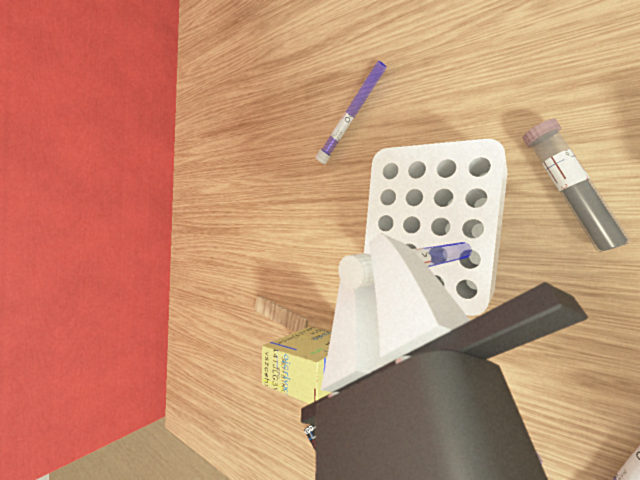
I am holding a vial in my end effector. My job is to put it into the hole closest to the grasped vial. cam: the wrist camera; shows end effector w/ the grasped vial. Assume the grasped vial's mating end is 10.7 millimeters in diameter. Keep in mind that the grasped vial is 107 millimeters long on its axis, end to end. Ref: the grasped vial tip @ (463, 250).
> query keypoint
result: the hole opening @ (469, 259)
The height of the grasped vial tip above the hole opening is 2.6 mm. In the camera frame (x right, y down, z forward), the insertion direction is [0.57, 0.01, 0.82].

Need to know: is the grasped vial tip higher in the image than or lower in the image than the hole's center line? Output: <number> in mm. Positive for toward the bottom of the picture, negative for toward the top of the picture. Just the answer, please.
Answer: -5.8
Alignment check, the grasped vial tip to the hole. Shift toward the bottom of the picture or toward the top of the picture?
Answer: down
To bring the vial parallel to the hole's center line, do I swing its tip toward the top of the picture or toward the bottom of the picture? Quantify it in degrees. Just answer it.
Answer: 4° down
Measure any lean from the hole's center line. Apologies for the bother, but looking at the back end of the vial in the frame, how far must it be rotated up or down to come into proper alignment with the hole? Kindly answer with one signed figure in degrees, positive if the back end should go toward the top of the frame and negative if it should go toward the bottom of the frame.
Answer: +4°
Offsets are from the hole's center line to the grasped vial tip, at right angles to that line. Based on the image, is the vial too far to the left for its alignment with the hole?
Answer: Yes
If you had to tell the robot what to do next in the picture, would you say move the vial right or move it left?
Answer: I'd say move it right.
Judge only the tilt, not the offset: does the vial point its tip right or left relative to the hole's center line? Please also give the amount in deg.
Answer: 14° right
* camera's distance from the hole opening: 20.8 cm
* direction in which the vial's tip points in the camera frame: [0.75, -0.06, 0.66]
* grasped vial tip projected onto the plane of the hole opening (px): (464, 250)
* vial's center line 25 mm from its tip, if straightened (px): (456, 250)
